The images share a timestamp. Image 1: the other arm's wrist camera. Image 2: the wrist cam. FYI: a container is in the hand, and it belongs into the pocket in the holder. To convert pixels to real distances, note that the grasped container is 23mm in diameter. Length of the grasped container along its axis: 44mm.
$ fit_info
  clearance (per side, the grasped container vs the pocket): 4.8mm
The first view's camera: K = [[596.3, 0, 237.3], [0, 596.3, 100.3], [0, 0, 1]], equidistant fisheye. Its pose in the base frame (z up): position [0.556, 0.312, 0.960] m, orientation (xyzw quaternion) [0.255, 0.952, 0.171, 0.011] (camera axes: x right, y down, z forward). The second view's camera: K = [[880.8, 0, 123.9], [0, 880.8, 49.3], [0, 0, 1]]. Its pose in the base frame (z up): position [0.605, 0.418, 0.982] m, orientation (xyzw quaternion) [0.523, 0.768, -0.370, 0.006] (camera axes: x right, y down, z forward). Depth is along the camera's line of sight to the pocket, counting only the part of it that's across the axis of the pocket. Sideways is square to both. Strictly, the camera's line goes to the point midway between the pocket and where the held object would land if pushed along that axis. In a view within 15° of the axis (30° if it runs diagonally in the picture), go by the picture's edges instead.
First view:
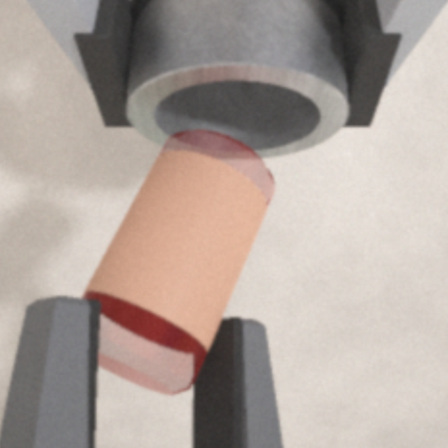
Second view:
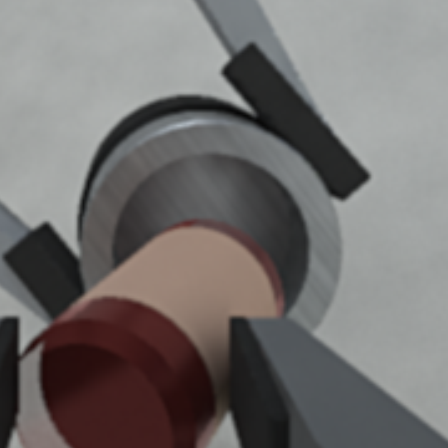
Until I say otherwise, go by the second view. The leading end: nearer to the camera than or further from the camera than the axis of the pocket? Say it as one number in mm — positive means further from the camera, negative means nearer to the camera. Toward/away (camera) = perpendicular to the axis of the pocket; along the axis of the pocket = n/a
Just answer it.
3
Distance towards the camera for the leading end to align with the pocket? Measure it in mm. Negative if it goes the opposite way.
3
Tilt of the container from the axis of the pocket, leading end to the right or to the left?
right
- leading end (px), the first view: (222, 161)
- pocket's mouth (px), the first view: (237, 120)
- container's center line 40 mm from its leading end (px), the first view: (132, 348)
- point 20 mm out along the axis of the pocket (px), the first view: (236, 219)
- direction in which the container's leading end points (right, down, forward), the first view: [0.36, -0.73, 0.58]
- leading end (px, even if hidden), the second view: (213, 287)
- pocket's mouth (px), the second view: (211, 252)
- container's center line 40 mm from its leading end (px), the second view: (108, 408)
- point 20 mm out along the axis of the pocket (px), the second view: (225, 285)
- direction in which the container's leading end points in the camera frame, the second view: [0.39, -0.10, 0.91]
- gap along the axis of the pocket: 8 mm
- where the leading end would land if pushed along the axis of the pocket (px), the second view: (208, 274)
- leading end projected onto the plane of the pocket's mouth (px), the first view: (223, 125)
